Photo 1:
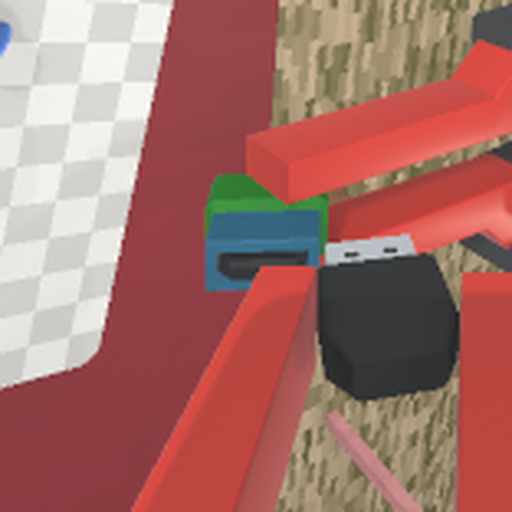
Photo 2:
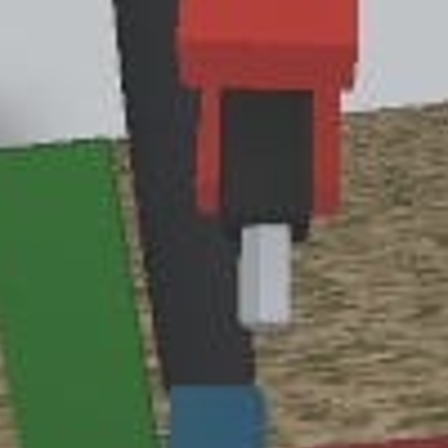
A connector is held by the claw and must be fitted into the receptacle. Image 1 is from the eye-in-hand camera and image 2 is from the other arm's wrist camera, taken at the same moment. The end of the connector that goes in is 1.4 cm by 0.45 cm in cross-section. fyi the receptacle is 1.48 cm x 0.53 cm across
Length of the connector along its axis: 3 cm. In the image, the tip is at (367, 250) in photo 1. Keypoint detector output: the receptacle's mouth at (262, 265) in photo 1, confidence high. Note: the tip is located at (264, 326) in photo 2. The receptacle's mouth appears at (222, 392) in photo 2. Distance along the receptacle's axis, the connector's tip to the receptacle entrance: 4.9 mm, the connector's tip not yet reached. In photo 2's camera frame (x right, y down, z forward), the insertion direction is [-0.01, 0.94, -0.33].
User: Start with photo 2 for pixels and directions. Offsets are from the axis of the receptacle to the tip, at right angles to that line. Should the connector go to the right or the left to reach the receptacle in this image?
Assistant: The left
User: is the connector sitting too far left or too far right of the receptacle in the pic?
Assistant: too far right
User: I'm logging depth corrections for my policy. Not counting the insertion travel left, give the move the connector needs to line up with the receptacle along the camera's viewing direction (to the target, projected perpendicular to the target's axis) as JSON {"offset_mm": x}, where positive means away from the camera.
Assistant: {"offset_mm": 17}
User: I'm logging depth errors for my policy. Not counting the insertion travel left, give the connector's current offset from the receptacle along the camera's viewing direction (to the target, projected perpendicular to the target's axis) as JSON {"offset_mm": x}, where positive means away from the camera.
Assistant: {"offset_mm": -17}
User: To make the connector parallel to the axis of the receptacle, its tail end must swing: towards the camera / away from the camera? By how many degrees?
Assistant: Away, 6 deg
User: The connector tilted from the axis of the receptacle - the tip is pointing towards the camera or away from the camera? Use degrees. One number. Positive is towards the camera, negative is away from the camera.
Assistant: -6
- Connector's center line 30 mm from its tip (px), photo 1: (401, 375)
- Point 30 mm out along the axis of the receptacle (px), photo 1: (246, 392)
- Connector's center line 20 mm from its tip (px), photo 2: (267, 124)
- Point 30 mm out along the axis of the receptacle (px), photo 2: (232, 133)
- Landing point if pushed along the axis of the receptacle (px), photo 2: (263, 378)
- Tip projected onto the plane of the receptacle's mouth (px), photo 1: (365, 235)
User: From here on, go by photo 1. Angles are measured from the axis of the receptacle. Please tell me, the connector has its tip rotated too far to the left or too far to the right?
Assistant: Too far to the left.
